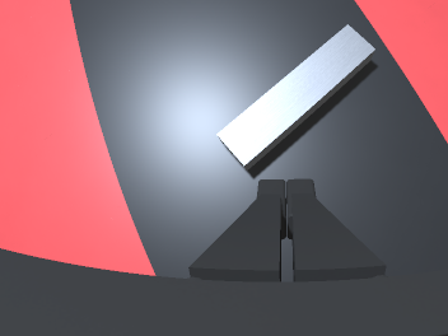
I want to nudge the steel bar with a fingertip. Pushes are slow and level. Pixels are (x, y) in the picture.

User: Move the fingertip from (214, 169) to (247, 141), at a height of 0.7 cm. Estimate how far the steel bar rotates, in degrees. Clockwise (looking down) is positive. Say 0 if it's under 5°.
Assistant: 0
